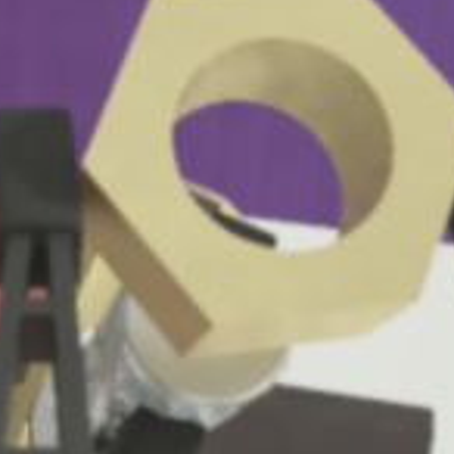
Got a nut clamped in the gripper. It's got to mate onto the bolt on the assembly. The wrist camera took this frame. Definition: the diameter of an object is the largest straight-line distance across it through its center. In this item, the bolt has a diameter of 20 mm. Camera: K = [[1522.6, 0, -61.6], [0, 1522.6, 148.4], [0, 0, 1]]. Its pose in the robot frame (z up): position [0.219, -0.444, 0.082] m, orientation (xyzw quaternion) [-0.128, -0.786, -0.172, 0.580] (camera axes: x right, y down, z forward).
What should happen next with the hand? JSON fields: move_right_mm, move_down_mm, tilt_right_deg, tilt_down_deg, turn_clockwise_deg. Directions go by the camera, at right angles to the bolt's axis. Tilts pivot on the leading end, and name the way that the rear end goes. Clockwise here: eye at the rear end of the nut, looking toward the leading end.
{"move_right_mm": -1.2, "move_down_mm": 9.7, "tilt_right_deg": 0, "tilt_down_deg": 0, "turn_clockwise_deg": 0}

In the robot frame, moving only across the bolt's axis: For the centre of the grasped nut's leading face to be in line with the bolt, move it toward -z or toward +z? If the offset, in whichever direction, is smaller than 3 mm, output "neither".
neither

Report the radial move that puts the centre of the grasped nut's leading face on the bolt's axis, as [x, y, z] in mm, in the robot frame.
[6.6, 7.1, 0.8]

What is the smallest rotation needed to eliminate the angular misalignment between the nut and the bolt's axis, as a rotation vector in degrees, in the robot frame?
[0, 0, 0]

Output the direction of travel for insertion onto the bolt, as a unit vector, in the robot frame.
[-0.69, 0.68, -0.24]
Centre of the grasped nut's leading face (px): [242, 193]
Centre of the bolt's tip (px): [210, 315]
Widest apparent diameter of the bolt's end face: 170 px
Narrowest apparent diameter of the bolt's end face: 158 px
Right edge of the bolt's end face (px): [292, 316]
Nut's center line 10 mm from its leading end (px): [265, 164]
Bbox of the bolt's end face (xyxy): [127, 235, 292, 398]
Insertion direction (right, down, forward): [-0.02, 0.31, 0.95]
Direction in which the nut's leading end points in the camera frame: [-0.02, 0.31, 0.95]
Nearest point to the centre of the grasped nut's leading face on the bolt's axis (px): [237, 286]
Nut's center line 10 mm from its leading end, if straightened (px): [265, 164]
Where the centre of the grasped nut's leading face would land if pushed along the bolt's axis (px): [215, 229]
